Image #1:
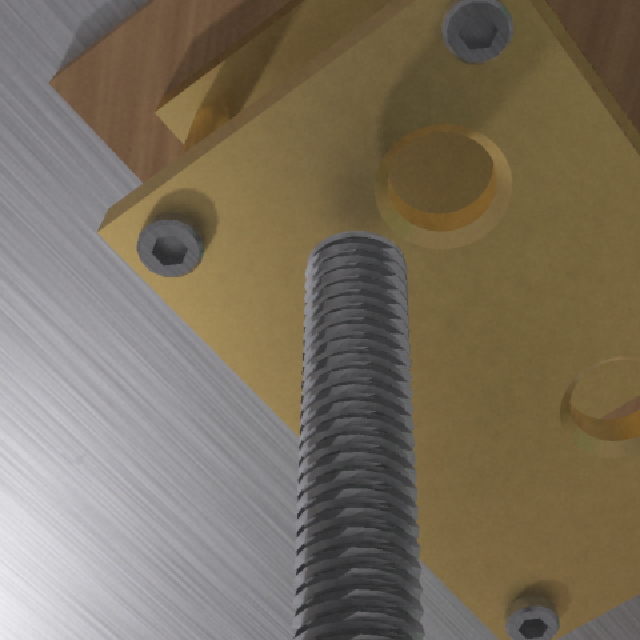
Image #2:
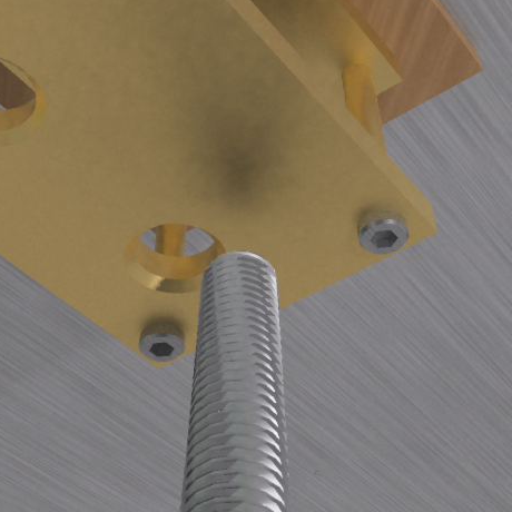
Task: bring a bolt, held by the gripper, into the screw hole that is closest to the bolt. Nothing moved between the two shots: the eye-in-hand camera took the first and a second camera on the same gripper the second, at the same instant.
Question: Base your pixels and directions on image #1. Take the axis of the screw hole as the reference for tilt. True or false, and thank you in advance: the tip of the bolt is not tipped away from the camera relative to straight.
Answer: True
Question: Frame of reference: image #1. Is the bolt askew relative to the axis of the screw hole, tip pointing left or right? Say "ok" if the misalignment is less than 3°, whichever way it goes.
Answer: ok
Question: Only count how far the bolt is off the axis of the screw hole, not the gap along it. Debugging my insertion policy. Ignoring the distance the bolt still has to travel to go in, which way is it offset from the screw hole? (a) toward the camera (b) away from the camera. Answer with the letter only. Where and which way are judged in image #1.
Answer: b
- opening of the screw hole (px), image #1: (443, 188)
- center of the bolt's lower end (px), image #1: (356, 262)
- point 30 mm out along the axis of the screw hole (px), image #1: (467, 352)
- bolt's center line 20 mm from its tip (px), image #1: (357, 439)
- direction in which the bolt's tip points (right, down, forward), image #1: [-0.04, -0.69, 0.72]
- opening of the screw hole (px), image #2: (175, 259)
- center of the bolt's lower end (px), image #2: (240, 282)
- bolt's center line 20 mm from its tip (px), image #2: (238, 379)
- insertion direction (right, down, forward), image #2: [-0.03, -0.61, 0.79]
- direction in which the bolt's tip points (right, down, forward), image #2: [-0.03, -0.32, 0.95]
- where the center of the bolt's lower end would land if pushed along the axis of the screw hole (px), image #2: (240, 237)
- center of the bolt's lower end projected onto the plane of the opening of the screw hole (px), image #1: (357, 225)
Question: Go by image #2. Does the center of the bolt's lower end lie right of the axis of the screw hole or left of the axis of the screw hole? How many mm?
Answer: 8.7 mm right
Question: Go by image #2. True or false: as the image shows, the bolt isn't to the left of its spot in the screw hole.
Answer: True
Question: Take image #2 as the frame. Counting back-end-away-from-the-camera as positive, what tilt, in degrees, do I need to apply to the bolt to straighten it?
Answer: 19 degrees
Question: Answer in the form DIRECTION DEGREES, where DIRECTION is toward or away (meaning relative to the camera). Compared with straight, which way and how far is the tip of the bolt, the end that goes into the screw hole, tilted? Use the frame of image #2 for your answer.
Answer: away 19
